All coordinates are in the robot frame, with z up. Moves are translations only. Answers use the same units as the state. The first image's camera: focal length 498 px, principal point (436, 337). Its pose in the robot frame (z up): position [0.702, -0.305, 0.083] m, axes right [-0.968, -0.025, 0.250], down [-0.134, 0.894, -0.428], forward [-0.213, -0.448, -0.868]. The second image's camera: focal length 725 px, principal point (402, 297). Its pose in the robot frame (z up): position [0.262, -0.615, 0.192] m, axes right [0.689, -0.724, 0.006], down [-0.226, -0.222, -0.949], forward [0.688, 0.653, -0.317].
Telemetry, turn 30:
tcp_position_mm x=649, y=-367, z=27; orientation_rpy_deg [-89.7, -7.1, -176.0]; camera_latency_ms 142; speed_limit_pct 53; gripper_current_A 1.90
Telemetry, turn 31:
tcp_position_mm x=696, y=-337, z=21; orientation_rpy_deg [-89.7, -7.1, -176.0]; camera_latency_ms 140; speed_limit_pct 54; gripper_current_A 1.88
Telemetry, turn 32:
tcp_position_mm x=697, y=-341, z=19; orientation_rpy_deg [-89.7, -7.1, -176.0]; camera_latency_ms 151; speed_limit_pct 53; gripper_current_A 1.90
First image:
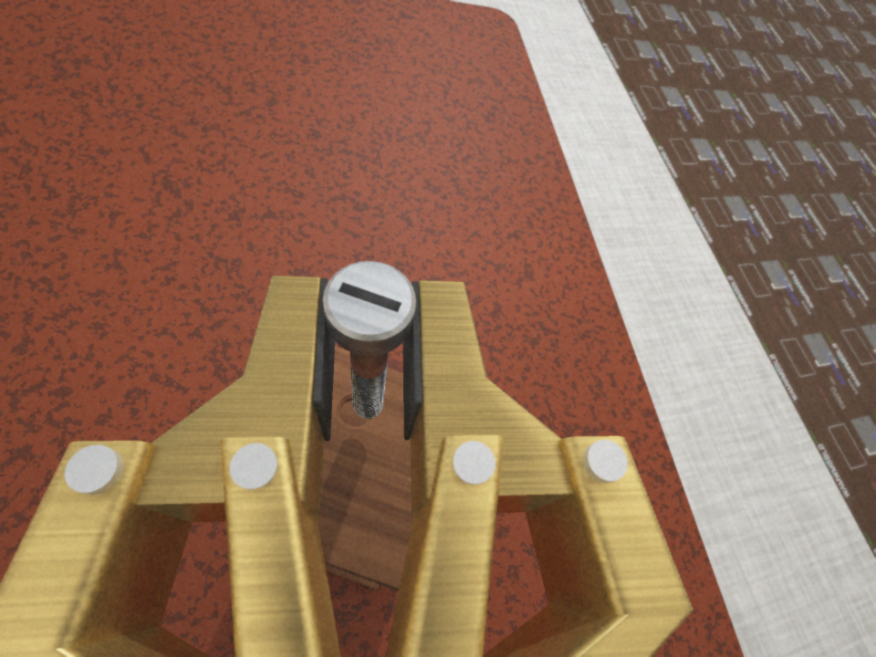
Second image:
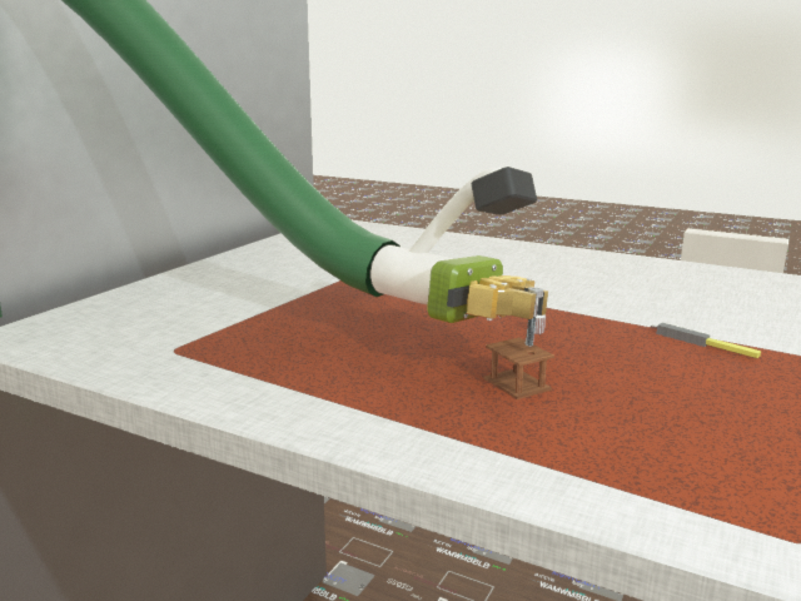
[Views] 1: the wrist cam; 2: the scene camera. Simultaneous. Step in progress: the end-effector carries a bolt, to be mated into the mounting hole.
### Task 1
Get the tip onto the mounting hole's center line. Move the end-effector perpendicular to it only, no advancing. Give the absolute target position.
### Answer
x=699, y=-341, z=19
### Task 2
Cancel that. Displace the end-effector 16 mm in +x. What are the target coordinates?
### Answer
x=713, y=-341, z=19
